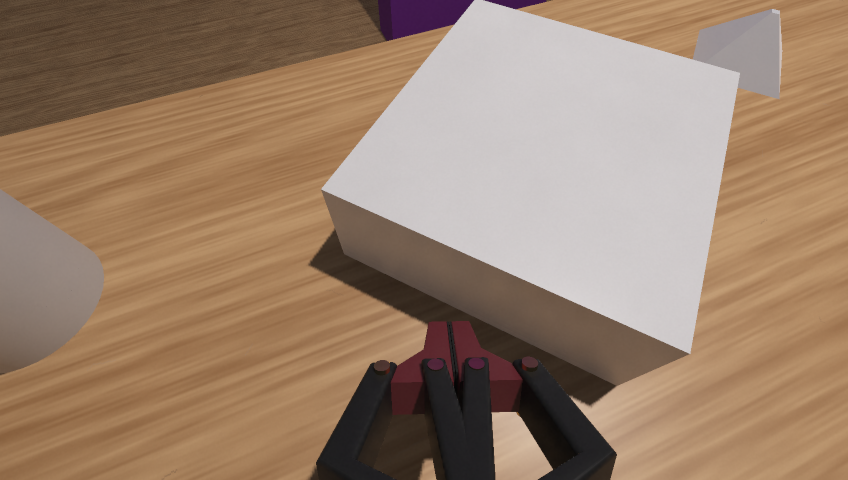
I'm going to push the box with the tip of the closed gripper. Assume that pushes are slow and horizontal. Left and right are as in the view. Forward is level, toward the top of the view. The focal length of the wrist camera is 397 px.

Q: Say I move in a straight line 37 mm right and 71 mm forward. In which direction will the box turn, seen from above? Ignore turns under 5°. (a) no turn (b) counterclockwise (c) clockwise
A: a

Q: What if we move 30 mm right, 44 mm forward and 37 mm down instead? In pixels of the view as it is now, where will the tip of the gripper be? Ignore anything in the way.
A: [503, 268]

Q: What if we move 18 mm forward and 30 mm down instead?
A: [443, 315]
